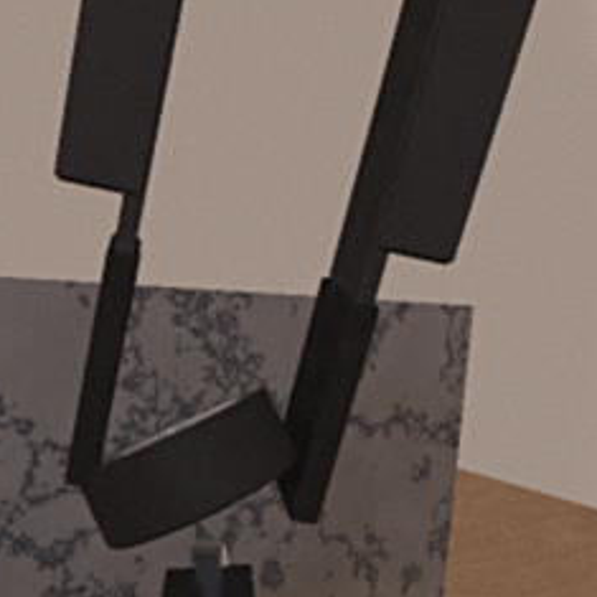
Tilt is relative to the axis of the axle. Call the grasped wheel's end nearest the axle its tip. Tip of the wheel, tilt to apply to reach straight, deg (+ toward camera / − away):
-6°

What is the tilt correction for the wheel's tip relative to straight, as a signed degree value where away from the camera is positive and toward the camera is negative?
+6°

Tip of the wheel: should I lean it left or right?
Left.

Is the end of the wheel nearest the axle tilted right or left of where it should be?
right

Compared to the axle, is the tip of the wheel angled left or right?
Right.
